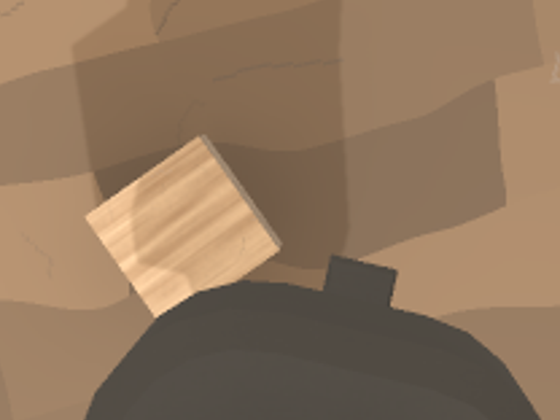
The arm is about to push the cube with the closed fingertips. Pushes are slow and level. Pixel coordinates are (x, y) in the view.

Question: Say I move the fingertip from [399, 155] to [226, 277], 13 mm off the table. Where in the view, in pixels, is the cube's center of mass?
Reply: [185, 230]

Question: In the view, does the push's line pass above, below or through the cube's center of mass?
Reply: Below it

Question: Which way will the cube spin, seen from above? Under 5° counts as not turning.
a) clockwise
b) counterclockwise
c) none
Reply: a
